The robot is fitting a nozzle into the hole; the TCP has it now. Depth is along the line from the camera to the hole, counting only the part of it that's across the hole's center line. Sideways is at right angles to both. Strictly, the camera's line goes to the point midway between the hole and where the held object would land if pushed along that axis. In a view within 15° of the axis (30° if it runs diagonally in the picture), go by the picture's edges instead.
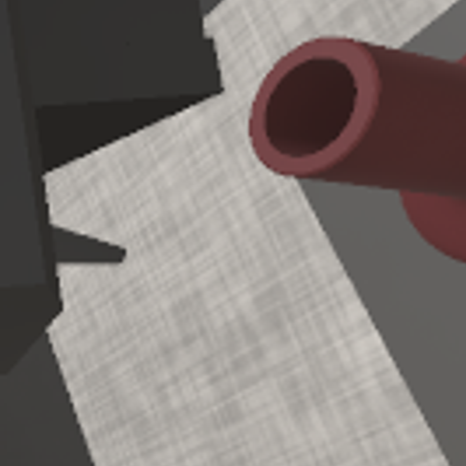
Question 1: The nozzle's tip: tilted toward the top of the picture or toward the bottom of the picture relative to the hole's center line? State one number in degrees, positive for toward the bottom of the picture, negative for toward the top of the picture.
+3

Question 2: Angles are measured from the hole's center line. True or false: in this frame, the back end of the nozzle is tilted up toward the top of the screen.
True

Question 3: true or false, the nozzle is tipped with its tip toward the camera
true

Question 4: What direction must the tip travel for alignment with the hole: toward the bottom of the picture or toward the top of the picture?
Up

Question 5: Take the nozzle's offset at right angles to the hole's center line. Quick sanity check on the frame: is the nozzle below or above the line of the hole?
Below

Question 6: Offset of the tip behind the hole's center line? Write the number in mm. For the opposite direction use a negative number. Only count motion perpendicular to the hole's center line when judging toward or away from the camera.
+12.2

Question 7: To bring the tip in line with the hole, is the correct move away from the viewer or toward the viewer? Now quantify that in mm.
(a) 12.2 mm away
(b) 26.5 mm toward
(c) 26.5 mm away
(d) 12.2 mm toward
d

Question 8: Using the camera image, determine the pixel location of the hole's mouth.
(308,107)

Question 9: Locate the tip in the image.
(119,255)

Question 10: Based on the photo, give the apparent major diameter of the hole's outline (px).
110

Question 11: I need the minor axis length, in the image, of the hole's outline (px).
80

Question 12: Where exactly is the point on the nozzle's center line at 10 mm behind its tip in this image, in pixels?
(63,246)

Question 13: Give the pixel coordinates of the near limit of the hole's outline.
(354,109)

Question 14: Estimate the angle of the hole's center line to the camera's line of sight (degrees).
35

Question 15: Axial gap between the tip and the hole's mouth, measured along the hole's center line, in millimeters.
13.0 mm

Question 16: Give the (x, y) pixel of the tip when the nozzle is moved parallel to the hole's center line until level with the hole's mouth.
(184,259)
